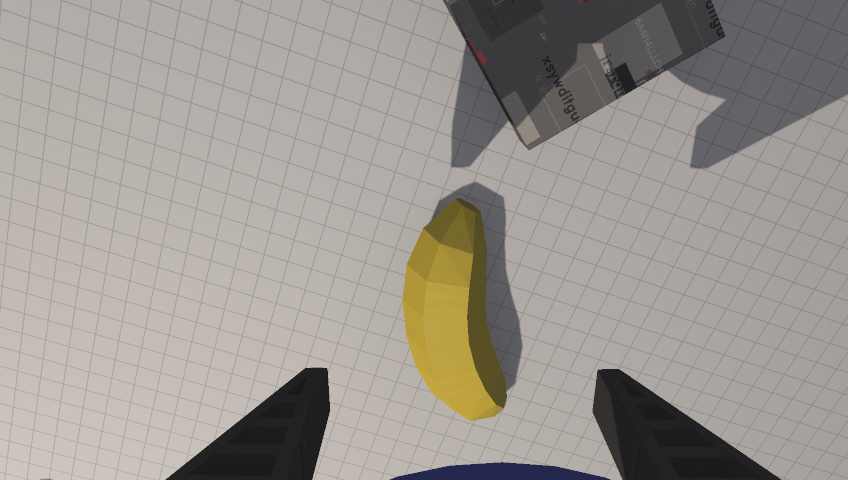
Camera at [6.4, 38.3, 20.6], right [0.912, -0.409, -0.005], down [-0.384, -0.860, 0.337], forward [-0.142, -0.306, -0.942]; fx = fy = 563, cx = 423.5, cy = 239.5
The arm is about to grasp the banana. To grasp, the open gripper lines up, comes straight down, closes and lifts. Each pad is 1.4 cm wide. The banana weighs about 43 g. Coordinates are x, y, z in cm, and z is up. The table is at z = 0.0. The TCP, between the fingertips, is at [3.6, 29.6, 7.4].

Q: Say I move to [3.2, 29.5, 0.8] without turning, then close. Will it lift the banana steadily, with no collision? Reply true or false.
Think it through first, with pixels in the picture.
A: Open fingertips: [349, 292] and [537, 293]
Their height above the table: 0.8 cm
Way in: clear.
The fingers overlap it by 2.0 cm from their tips.
Width at the pads: 3.1 cm
Once gripped, the pads press on it head-on.
Weight: about 43 g
Center of mass: [454, 325], 1.2 cm horizontally from the middle of where it's gripped
The pads can hold that.
Answer: true

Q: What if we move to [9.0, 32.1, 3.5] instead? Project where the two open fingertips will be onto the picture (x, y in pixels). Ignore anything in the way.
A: [465, 193] and [698, 194]
